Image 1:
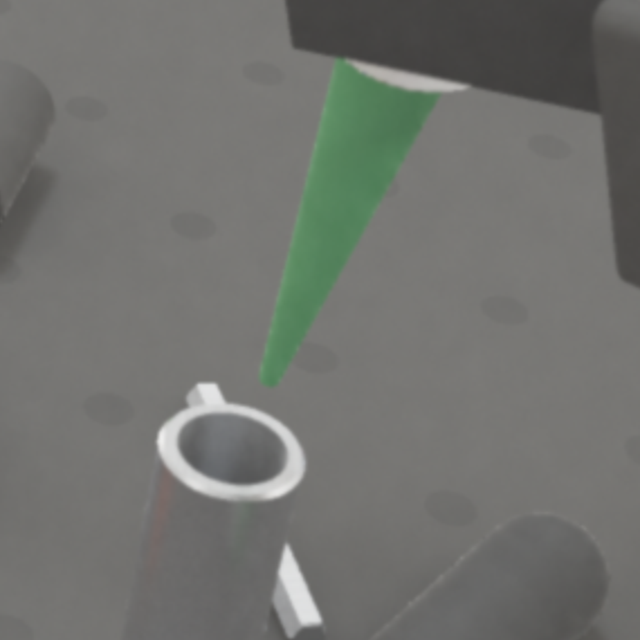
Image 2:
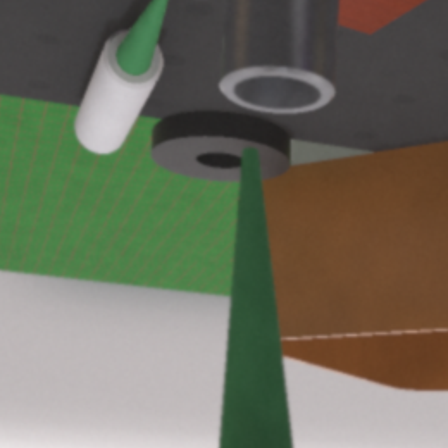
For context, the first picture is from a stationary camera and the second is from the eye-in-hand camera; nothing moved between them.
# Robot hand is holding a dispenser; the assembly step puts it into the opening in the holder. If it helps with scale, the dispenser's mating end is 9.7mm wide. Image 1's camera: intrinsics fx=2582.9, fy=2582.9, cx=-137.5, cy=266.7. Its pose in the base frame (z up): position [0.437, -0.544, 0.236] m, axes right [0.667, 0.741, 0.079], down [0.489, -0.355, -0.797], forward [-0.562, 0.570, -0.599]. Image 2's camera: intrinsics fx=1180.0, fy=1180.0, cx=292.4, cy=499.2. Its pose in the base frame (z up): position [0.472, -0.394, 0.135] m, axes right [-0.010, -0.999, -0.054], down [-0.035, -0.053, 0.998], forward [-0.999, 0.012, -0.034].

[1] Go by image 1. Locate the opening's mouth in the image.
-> (232, 448)
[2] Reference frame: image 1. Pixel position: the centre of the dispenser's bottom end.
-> (269, 378)
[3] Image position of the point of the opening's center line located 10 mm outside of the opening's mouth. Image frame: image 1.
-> (250, 364)
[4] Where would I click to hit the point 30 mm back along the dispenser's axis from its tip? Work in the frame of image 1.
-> (359, 149)
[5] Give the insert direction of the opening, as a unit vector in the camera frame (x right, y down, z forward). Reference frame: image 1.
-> [-0.08, 0.80, 0.60]
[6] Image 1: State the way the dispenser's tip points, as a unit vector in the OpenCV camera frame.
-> [-0.14, 0.67, 0.73]
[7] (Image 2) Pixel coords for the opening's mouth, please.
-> (277, 93)
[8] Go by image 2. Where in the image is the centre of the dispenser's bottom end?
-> (250, 151)
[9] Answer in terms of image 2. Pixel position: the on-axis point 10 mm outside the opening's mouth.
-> (272, 176)
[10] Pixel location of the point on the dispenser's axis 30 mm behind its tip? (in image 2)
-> (255, 394)
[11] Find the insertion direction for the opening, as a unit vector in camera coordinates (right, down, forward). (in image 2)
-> [0.05, -1.00, 0.03]
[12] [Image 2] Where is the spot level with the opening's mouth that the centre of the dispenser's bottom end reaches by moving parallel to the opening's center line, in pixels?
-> (253, 90)
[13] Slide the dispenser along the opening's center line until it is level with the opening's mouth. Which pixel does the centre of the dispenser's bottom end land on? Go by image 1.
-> (255, 439)
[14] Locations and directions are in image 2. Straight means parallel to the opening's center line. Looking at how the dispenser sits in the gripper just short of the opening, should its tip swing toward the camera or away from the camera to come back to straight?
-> Its tip should swing 10° toward the camera.
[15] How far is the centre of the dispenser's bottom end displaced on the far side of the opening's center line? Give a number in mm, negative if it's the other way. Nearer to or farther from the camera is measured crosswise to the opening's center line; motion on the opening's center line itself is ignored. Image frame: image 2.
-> -0.3
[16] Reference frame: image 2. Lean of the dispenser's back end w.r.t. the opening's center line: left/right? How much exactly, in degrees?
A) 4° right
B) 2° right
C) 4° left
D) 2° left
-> A
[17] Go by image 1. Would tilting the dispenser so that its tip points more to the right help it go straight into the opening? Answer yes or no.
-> yes
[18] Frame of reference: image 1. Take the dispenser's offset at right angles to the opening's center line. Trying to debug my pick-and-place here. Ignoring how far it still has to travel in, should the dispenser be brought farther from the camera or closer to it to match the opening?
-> Closer
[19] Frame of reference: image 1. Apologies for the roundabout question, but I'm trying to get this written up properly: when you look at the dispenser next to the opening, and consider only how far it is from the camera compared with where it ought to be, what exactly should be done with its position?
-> Move it closer to the camera
